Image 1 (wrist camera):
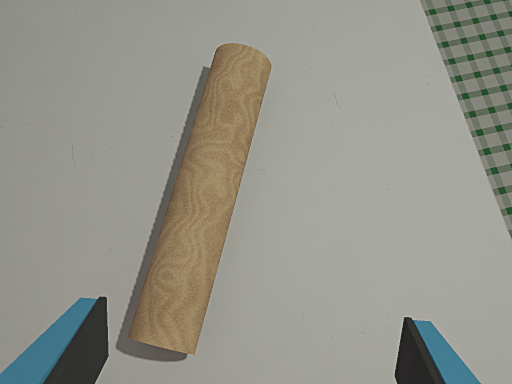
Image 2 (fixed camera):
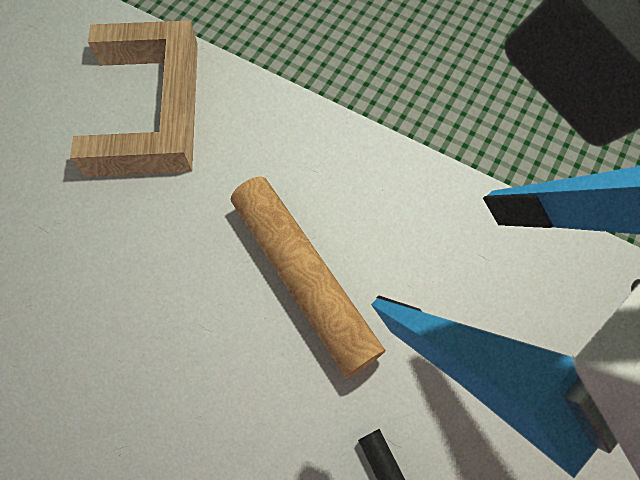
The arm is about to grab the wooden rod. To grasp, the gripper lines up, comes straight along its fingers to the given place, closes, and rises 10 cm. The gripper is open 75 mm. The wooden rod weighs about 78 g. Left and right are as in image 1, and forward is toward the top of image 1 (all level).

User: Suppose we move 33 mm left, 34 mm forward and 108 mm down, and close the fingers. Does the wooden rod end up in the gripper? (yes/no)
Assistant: yes

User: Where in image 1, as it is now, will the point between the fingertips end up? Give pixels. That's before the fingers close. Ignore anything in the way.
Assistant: (183, 268)
